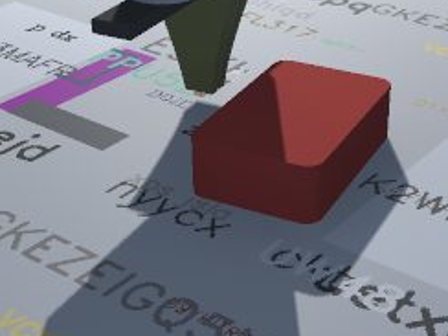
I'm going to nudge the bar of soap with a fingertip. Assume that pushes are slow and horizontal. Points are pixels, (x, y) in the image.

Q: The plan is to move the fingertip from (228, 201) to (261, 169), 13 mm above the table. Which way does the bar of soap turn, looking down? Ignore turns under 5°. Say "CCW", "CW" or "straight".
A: straight
